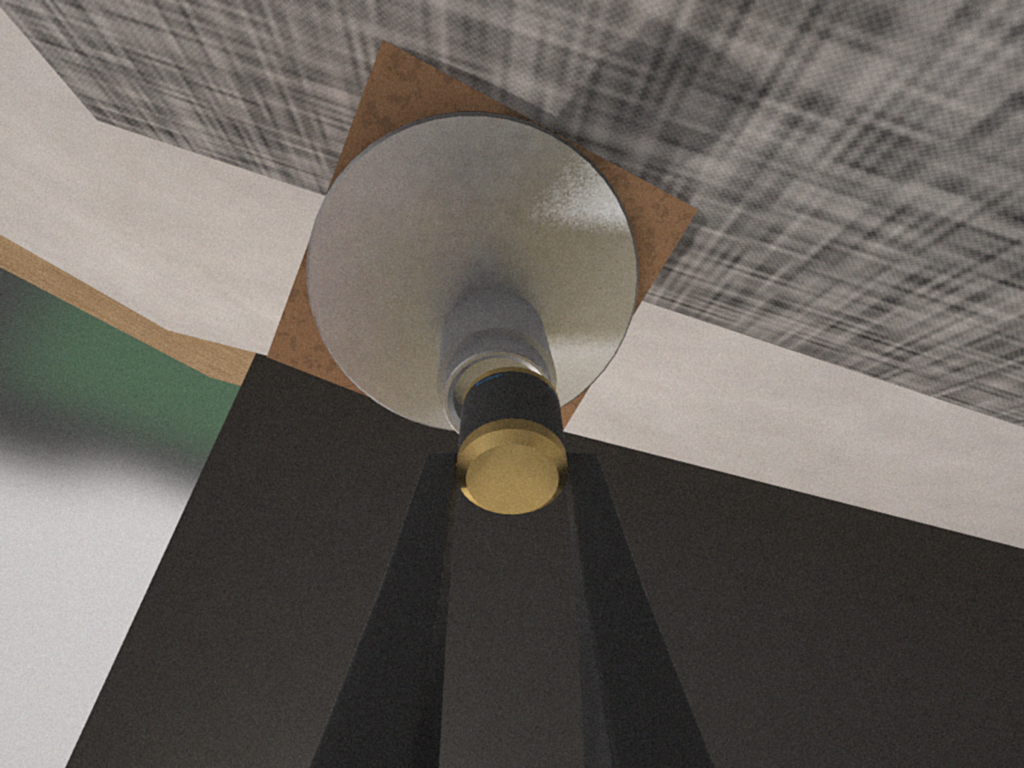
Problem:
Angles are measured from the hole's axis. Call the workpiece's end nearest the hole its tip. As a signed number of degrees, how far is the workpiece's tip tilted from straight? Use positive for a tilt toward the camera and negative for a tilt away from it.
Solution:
+6°
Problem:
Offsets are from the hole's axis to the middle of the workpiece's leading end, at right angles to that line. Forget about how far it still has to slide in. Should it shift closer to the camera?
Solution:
No
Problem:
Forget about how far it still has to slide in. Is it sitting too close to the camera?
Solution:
Yes
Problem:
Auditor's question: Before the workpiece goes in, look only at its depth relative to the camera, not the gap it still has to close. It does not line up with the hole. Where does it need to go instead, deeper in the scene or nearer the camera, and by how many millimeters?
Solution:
Deeper in the scene, 11 mm
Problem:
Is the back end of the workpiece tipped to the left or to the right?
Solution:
left
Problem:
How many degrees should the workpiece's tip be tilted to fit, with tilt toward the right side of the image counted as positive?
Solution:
-3°
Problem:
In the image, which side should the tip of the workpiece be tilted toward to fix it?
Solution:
Left
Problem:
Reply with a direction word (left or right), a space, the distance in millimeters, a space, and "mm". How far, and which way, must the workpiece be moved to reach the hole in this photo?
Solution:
left 3 mm
